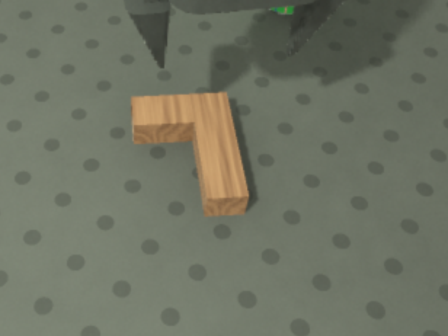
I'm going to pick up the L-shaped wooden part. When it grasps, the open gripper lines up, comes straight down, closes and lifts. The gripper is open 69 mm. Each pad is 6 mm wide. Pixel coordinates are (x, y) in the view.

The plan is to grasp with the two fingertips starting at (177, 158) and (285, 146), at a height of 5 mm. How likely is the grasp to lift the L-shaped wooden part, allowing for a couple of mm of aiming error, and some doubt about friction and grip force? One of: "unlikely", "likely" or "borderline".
likely
